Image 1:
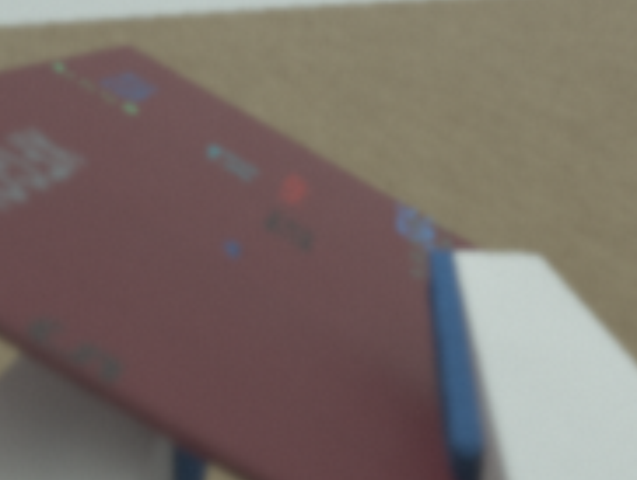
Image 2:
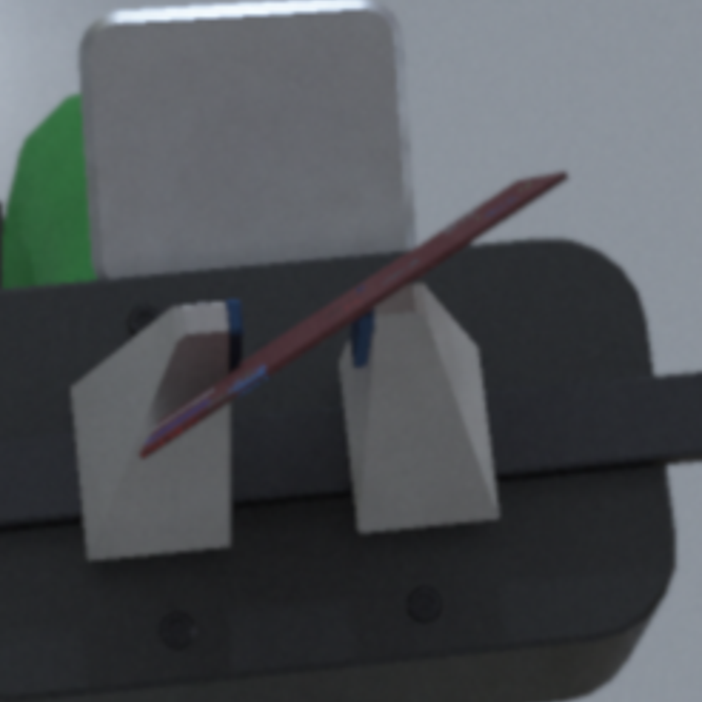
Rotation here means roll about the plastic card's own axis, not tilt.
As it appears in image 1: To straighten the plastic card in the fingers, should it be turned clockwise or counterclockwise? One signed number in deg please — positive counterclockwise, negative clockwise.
28
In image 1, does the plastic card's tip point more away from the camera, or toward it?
Away
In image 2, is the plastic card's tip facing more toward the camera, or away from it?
Toward
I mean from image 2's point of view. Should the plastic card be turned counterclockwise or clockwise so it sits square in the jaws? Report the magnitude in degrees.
Clockwise, 28 degrees
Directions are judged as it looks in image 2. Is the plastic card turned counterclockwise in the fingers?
Yes
